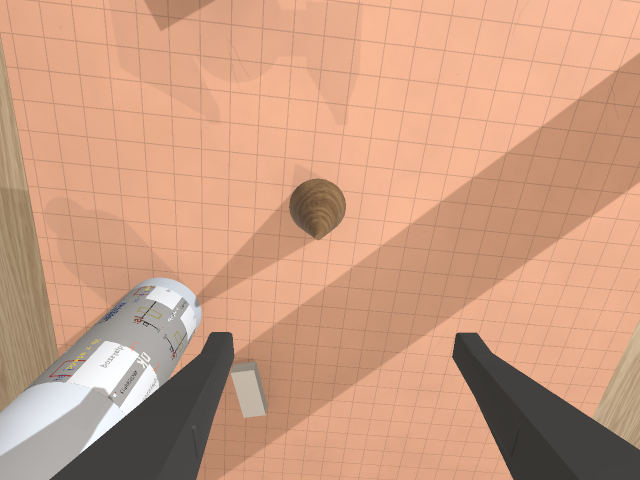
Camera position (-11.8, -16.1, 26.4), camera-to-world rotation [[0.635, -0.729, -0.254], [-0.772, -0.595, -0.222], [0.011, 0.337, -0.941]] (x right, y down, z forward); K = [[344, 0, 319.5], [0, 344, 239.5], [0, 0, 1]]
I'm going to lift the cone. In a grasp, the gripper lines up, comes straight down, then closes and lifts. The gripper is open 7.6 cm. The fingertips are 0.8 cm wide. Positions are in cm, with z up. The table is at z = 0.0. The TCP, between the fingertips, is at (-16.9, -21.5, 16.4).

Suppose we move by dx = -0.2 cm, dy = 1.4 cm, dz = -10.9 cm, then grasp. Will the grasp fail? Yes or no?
No

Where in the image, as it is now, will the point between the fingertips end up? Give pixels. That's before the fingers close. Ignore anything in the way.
(311, 228)
